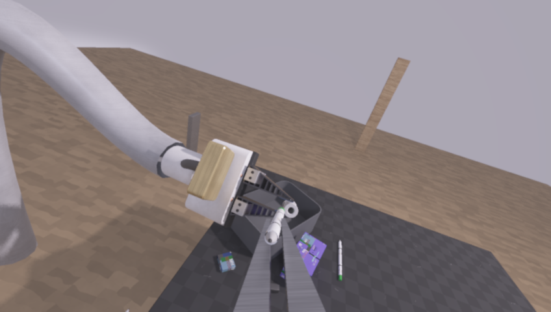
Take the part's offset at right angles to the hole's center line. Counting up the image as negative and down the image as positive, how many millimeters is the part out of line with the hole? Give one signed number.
-3 mm

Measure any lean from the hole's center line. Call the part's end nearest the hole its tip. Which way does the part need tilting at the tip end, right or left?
Left

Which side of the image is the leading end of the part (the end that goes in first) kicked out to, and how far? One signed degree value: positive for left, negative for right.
-2.9°

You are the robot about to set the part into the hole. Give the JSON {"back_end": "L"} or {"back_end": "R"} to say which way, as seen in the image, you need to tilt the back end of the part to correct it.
{"back_end": "R"}

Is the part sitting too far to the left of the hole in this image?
Yes
